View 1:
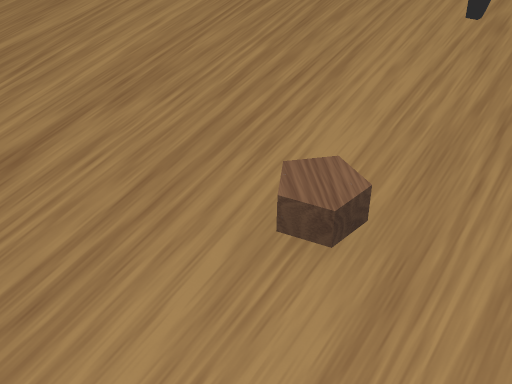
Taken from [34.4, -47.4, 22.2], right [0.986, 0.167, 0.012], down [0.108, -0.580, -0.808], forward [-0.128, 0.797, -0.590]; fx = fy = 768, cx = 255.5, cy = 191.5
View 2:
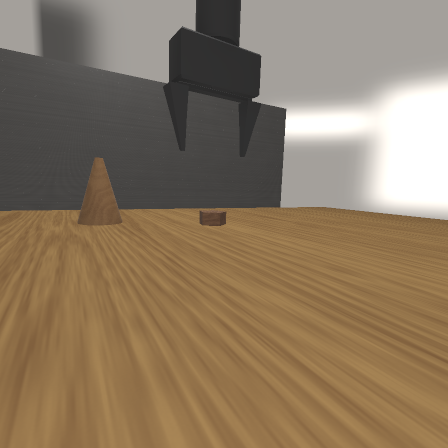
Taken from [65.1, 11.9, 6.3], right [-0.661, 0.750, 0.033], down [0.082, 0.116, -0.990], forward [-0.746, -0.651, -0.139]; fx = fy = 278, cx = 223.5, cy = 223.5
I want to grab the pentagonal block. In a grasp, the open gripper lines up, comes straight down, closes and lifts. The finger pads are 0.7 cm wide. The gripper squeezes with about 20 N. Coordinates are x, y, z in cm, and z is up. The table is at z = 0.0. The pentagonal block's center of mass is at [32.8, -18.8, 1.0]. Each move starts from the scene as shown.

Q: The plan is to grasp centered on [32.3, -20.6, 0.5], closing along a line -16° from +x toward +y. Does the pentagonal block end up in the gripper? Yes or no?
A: Yes

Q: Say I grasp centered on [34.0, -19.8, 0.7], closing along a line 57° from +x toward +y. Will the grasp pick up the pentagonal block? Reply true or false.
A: true

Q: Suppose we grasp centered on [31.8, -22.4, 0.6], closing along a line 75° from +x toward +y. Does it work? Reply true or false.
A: false

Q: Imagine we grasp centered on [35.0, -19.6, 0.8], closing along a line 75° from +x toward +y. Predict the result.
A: It slips out as the fingers close.
